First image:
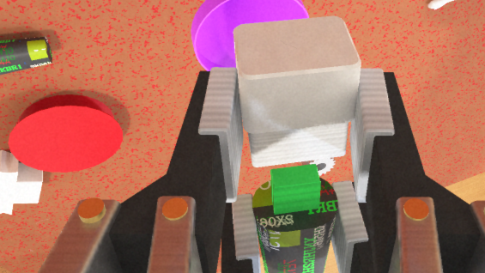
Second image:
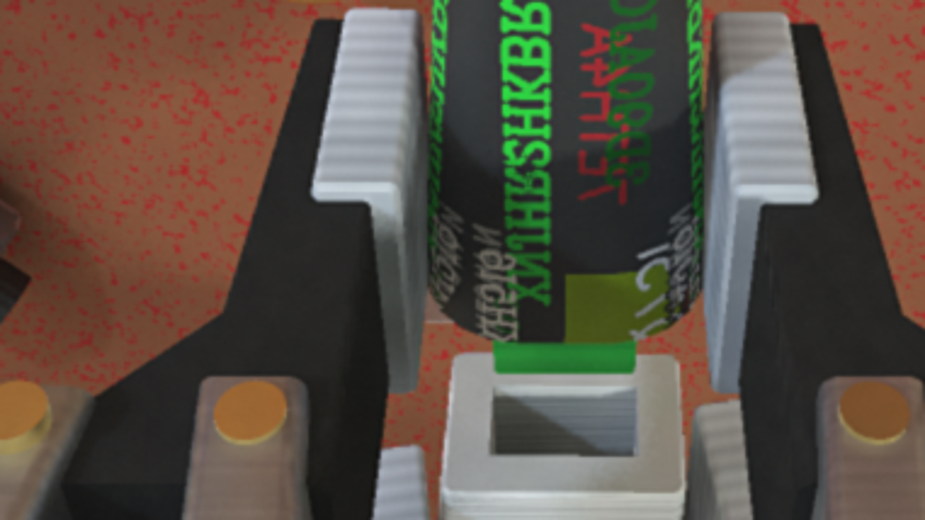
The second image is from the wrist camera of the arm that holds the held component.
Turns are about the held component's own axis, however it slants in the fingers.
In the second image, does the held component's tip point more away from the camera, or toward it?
away
